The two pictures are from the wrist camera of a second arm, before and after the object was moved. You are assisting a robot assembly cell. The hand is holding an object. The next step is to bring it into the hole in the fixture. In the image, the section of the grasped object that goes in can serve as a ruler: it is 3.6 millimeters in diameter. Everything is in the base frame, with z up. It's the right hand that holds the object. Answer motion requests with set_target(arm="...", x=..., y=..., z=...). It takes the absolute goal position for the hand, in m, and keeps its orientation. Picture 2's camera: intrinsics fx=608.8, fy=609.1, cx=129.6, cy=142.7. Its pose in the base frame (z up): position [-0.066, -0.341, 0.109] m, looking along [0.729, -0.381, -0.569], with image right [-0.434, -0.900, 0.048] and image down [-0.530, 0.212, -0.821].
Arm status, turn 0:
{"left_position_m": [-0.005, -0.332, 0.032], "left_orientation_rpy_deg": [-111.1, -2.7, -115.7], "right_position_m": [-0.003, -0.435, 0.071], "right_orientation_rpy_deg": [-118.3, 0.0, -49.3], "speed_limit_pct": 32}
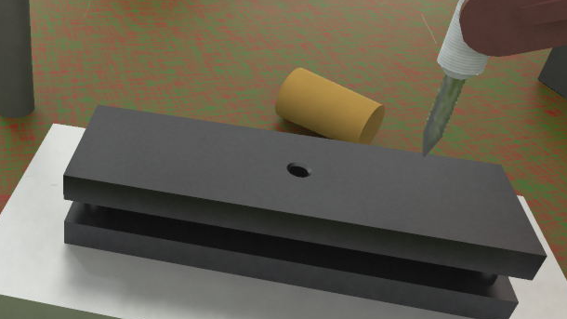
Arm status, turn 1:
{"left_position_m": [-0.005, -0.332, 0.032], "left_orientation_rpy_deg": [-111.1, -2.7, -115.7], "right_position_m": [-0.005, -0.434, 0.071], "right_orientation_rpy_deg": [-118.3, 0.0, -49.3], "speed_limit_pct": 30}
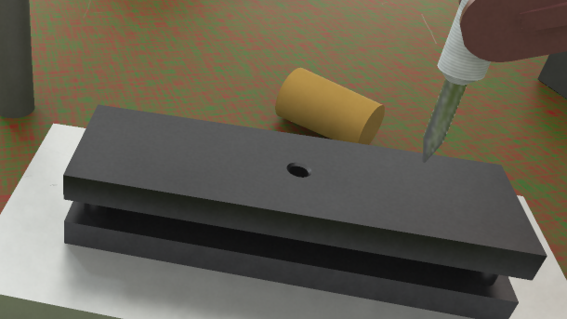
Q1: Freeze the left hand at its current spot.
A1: set_target(arm="left", x=-0.005, y=-0.332, z=0.032)
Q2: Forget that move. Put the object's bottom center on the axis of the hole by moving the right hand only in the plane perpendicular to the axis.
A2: set_target(arm="right", x=0.011, y=-0.419, z=0.071)
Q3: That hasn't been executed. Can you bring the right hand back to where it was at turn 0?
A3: set_target(arm="right", x=-0.003, y=-0.435, z=0.071)
